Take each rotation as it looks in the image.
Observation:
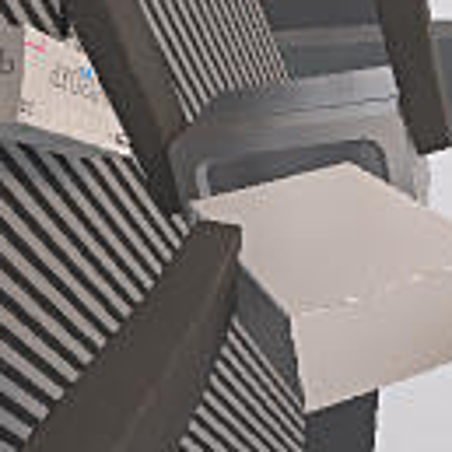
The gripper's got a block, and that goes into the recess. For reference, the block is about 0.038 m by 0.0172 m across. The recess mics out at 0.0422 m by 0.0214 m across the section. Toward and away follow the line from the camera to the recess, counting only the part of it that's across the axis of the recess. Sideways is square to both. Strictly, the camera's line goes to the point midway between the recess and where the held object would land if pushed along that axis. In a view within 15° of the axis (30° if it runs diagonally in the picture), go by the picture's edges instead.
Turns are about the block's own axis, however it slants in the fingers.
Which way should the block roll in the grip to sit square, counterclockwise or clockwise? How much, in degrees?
17° clockwise
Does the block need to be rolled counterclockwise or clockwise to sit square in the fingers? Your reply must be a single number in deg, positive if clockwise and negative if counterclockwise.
17
